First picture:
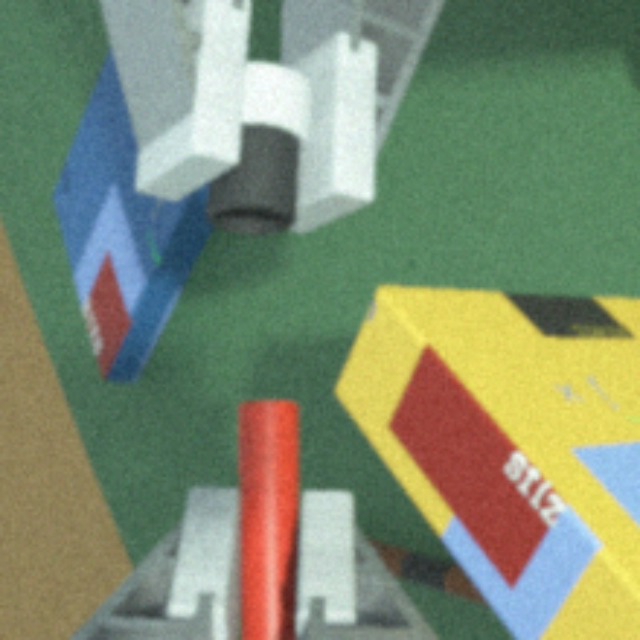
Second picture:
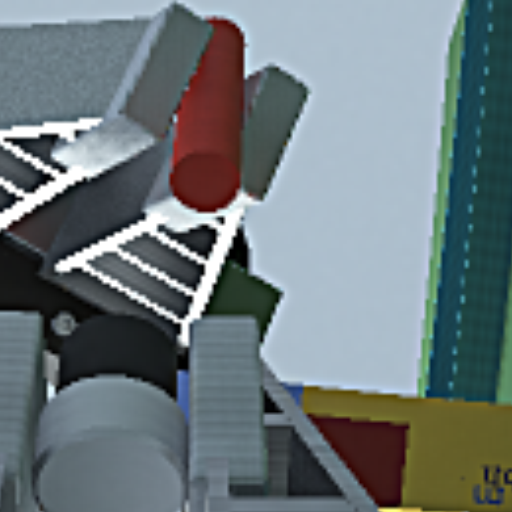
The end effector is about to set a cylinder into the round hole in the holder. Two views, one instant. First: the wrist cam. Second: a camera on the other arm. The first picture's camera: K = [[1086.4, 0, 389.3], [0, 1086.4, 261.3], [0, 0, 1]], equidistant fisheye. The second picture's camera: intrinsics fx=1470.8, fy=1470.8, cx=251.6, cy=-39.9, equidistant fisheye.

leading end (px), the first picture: (268,405)
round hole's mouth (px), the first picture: (251,221)
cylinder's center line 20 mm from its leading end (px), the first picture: (269,528)
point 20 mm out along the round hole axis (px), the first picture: (244,345)
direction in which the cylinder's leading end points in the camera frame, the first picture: [-0.03, -0.96, 0.28]
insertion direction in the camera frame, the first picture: [0.01, -0.95, 0.30]
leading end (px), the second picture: (205,182)
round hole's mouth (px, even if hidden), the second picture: (119,358)
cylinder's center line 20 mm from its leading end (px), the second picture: (210,113)
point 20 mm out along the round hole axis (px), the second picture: (125,267)
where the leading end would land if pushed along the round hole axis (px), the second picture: (206,297)
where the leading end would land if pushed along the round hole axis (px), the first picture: (275,248)

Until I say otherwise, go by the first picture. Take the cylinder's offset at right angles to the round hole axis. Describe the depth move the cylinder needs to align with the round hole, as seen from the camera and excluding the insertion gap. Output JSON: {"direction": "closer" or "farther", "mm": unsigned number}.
{"direction": "closer", "mm": 13}

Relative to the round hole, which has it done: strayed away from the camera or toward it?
away

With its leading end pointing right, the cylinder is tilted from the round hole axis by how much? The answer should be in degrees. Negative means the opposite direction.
-2

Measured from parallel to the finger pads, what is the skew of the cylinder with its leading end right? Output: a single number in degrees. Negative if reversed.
-2

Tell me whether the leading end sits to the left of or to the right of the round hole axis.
right

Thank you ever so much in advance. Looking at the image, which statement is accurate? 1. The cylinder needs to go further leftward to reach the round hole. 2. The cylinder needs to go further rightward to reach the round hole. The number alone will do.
1

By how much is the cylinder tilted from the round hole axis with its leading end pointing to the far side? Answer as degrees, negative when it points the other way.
-1

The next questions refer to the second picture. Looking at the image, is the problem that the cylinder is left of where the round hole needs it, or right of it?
It's right of it.

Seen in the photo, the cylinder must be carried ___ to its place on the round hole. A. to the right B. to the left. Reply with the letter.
B

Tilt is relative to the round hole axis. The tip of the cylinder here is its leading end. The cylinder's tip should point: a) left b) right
b
